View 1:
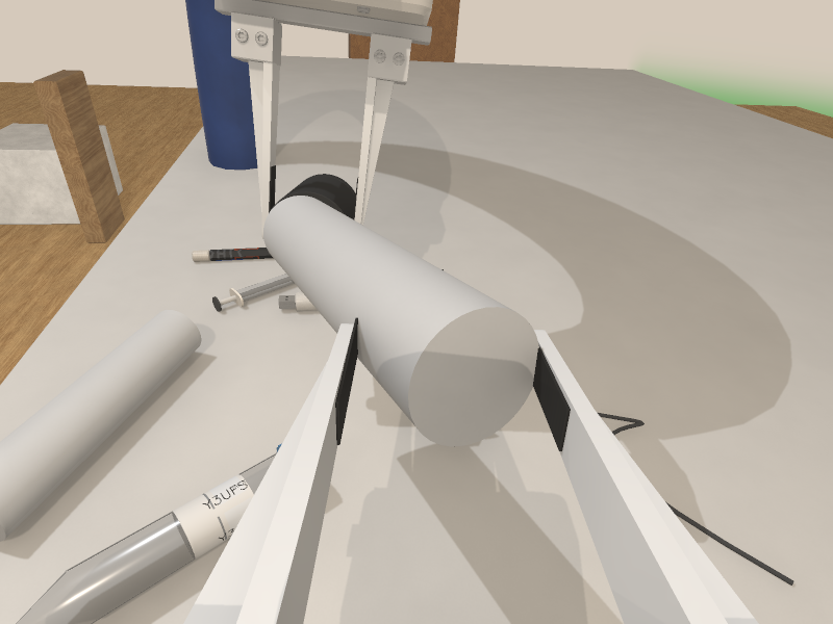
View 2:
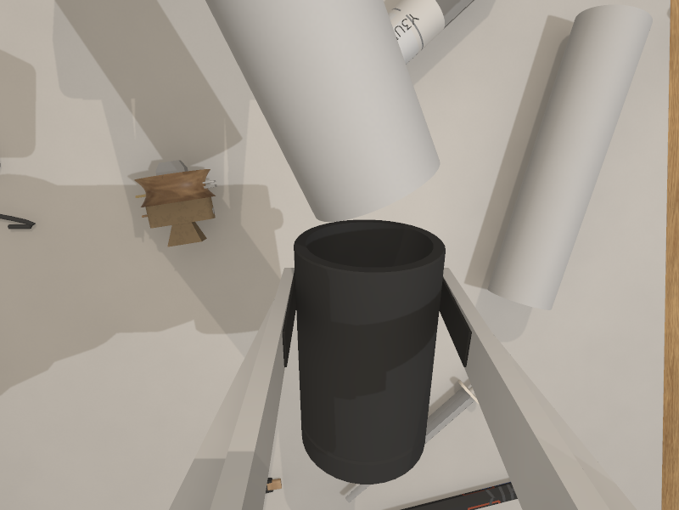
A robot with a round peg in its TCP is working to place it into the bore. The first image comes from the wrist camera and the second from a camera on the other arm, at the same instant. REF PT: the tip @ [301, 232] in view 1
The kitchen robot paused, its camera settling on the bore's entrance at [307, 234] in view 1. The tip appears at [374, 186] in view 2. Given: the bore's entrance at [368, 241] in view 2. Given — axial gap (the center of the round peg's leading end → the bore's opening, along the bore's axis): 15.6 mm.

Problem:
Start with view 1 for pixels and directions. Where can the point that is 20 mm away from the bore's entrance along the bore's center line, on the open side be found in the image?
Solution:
[300, 246]

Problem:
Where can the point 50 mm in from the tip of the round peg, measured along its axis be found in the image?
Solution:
[339, 264]

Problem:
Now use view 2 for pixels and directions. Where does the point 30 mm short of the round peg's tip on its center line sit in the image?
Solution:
[320, 59]

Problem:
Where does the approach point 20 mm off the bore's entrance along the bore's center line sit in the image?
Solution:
[371, 164]

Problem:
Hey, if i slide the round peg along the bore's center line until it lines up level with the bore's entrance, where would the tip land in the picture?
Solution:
[372, 248]

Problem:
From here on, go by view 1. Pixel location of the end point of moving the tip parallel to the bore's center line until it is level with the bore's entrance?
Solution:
[307, 225]

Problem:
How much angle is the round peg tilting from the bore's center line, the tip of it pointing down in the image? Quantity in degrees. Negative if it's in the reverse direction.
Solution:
-0.7

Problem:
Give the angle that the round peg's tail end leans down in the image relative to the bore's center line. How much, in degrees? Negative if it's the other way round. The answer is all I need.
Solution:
0.7

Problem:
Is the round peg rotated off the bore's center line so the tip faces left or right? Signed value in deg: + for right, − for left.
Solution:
-24.7

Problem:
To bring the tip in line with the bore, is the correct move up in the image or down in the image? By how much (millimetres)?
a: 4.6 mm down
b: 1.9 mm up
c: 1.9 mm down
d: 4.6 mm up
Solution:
a

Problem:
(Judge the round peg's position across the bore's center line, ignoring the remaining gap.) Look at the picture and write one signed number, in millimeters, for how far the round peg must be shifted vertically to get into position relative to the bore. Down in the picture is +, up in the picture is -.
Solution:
+4.6 mm
